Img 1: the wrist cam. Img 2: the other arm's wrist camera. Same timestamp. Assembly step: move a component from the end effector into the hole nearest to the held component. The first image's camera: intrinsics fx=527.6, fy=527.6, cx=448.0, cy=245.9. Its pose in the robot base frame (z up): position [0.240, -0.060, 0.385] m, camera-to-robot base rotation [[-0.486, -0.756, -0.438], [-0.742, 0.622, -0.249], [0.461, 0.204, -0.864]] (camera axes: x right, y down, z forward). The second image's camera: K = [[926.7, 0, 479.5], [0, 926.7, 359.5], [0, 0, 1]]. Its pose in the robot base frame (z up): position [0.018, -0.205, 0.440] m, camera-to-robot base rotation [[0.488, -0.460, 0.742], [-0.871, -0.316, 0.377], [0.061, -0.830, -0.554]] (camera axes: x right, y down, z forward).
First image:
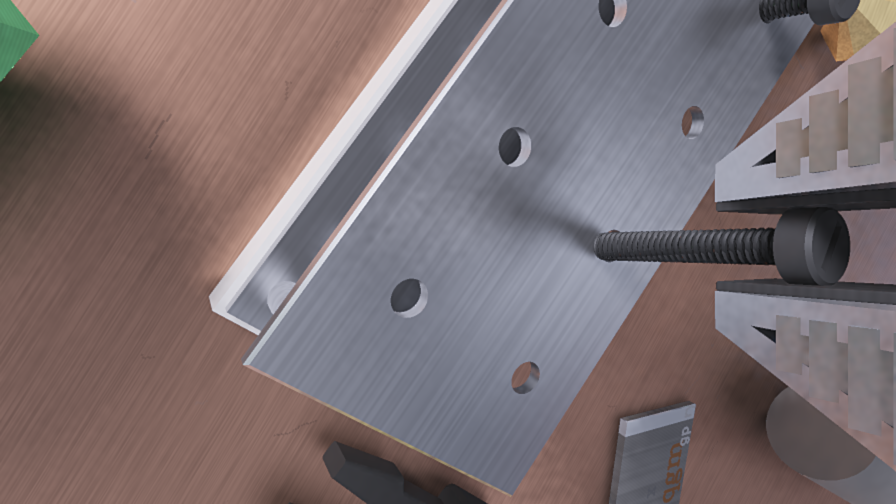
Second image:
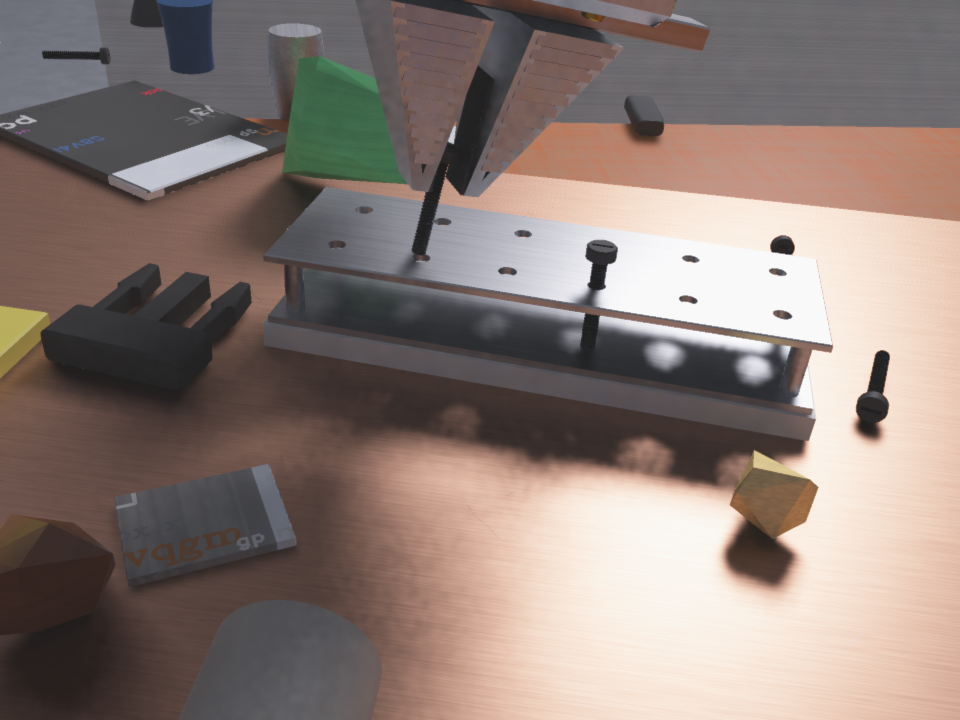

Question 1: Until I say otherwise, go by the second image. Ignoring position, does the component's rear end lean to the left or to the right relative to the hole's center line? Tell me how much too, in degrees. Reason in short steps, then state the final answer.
Tip at (418, 252)
20 mm back along its center line: (436, 179)
If it were straight, that would be at (420, 178)
The difference has a component of 16.3 px to the right
At about 4.12 px/mm, that's 16.3 / 4.12 = 4.0 mm
Its rear end leans asin(4.0 / 20) = 12° that way, so its tip points to the left
Answer: Right, 12°
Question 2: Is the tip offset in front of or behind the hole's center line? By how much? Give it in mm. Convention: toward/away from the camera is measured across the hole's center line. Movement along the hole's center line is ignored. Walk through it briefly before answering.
The second image: tip at (418, 252), hole at (421, 257)
The first image: tip at (602, 246), hole at (612, 246)
Let g be the gap along the axis, d the offset away from the second image's camera, and s the offset to the right in the second image
s ≈ -0.7 mm
In the second image it looks 1.4 mm out along the axis: 0.89 g + 0.46 d = 1.4
In the first image it looks -1.2 mm out along the axis: 0.73 g - 0.68 d + 0.09 s = -1.2
Solving: g = 0.5 mm, d = 2.2 mm
Answer: Behind, 2.2 mm
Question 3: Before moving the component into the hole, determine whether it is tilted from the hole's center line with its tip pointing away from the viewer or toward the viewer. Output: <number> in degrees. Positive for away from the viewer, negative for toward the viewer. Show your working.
If it were straight, the component would be seen about 63° from end-on
It's seen about 66° from end-on
Its rear end leans 66 - 63 = 3° away from the viewer, so its tip points toward the viewer
Answer: -3
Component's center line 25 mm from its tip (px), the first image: (789, 246)
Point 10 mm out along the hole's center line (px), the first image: (669, 262)
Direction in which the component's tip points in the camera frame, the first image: [-0.48, 0.00, 0.88]
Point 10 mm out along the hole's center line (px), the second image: (422, 221)
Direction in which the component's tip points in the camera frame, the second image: [-0.25, 0.84, 0.48]
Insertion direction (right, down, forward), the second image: [-0.06, 0.83, 0.55]
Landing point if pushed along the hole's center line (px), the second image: (418, 253)
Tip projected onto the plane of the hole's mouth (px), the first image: (600, 245)
